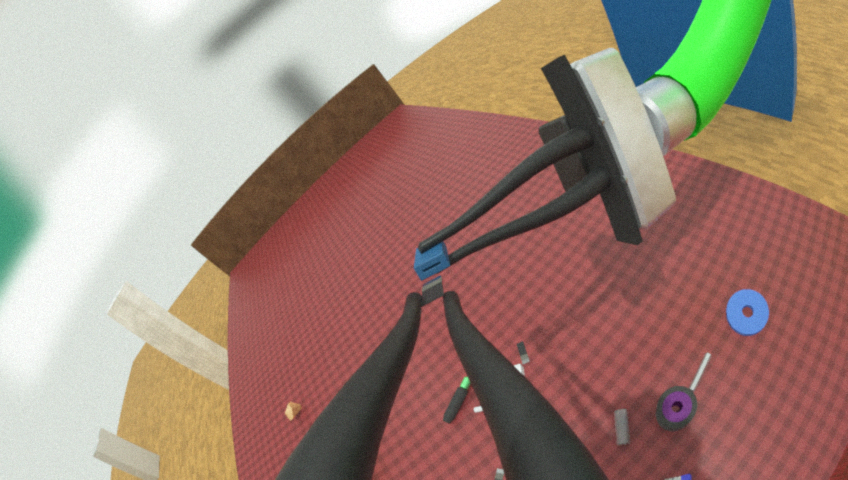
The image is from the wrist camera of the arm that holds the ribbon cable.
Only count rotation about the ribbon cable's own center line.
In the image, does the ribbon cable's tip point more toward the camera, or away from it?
Away
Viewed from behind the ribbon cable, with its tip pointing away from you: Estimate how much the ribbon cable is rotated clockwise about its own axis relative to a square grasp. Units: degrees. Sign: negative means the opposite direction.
-26.8
